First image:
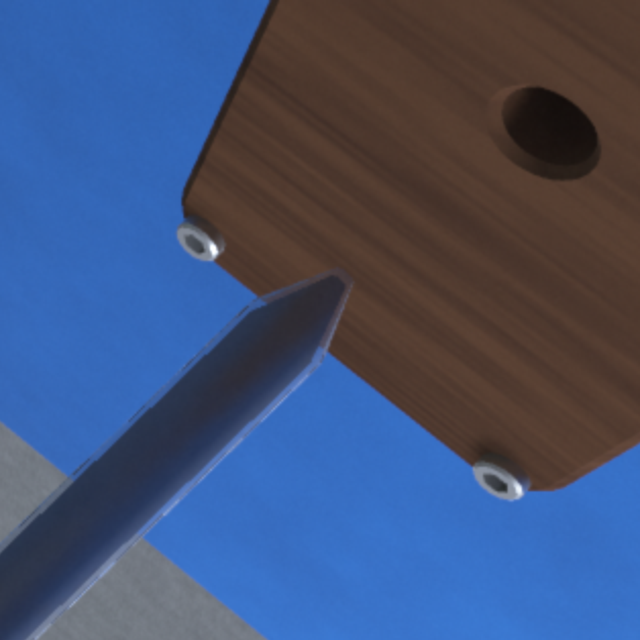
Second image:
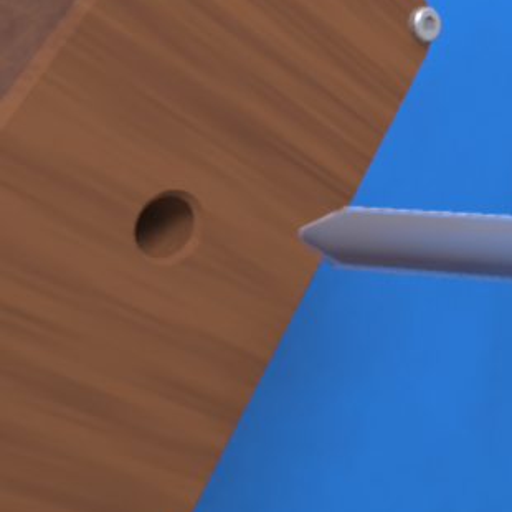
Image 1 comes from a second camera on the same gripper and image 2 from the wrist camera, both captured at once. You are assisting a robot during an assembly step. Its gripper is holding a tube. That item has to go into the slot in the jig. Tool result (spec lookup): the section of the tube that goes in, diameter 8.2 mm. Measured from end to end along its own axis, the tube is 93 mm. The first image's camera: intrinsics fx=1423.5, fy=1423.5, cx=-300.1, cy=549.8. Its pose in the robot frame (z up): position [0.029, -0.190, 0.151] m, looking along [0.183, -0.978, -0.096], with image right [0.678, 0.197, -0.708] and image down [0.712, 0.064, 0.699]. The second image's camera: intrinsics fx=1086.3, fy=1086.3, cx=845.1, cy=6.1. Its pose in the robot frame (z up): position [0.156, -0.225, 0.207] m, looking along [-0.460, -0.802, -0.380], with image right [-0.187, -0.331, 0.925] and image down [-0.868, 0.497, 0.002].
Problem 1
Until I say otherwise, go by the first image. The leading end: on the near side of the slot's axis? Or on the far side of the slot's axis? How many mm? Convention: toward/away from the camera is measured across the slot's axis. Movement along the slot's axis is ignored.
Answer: far side, 2.6 mm
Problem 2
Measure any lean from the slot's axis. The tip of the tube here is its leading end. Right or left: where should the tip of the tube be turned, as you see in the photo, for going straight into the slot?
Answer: left
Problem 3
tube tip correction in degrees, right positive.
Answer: -2
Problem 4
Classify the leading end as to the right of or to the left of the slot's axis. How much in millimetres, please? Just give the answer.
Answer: left, 3.7 mm
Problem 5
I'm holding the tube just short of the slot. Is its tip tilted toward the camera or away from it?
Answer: Toward the camera.
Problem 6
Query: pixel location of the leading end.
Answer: (343, 276)
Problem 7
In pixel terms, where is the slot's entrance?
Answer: (541, 133)
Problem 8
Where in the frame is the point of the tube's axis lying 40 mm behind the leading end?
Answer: (23, 585)
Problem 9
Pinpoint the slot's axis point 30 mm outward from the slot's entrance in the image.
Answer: (315, 367)
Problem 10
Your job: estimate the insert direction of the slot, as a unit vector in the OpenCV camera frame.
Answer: [0.71, -0.70, 0.10]
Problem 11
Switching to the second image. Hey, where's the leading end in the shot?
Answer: (303, 234)
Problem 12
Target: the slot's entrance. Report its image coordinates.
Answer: (169, 227)
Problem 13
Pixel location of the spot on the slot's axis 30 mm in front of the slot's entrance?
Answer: (327, 245)
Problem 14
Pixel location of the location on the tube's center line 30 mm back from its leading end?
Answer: (484, 246)
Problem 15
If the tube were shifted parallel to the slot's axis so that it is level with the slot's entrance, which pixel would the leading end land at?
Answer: (199, 223)
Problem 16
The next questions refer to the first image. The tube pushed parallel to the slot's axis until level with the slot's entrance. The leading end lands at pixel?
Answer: (493, 122)
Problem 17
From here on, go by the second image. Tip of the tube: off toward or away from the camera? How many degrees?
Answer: Toward, 3°
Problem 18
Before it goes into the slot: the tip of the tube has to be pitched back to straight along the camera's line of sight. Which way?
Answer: Away from the lens
